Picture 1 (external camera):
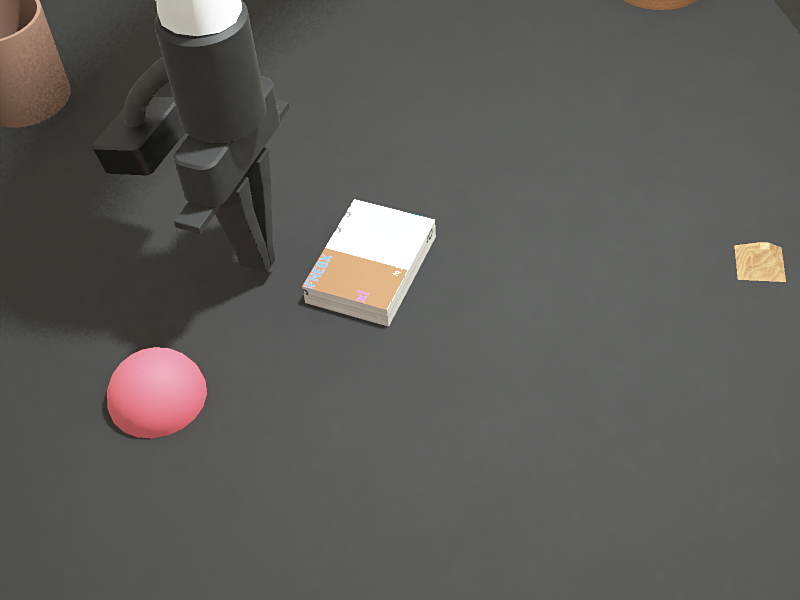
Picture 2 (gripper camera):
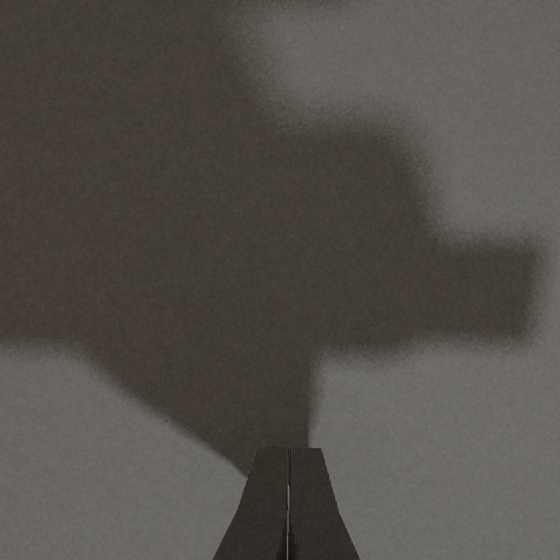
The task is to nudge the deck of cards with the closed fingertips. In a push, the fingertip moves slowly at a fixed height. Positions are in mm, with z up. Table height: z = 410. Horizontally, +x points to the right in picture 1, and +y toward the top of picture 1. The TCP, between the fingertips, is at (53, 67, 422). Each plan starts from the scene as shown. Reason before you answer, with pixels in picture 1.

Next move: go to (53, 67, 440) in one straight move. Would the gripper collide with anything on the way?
Path of the gripper's tip: (257, 262) to (253, 245)
Height above the table: 12 mm to 30 mm
Nothing is in the way.
Answer: No

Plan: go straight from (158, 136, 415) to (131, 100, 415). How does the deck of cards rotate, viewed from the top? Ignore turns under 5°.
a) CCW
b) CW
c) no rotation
Center of mass: (370, 260)
Path: (404, 197) to (368, 232)
Looking along the push, its line passes 21 mm right of the center of mass.
Pushing on the right turns it counterclockwise.
Answer: a

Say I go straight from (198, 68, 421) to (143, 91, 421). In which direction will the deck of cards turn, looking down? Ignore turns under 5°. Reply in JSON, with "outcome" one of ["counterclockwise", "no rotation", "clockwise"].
Center of mass: (370, 260)
Path: (460, 255) to (383, 235)
Looking along the push, its line passes 24 mm right of the center of mass.
Pushing on the right turns it counterclockwise.
Answer: {"outcome": "counterclockwise"}

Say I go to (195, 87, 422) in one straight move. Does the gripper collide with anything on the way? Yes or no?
Path of the gripper's tip: (257, 262) to (455, 235)
Height above the table: 12 mm to 12 mm
After 37 mm, a finger hits the deck of cards at (321, 254).
Answer: Yes

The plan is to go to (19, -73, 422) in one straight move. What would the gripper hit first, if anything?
Path of the gripper's tip: (257, 262) to (187, 428)
Height above the table: 12 mm to 12 mm
After 93 mm, a finger hits the dome at (195, 367).
Answer: The dome

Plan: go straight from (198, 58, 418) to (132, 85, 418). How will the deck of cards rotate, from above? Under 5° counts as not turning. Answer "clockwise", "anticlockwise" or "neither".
Center of mass: (370, 260)
Path: (461, 268) to (369, 244)
Looking along the push, its line passes 15 mm right of the center of mass.
Pushing on the right turns it counterclockwise.
Answer: anticlockwise

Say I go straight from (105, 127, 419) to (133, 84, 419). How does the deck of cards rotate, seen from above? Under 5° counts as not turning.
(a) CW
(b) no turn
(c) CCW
Center of mass: (370, 260)
Path: (334, 204) to (369, 244)
Looking along the push, its line passes 8 mm left of the center of mass.
Pushing on the left turns it clockwise.
Answer: a

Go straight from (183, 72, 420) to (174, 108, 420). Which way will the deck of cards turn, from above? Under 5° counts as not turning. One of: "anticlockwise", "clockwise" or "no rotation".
Center of mass: (370, 260)
Path: (439, 253) to (426, 217)
Looking along the push, its line passes 49 mm right of the center of mass.
Pushing on the right turns it counterclockwise.
Answer: anticlockwise
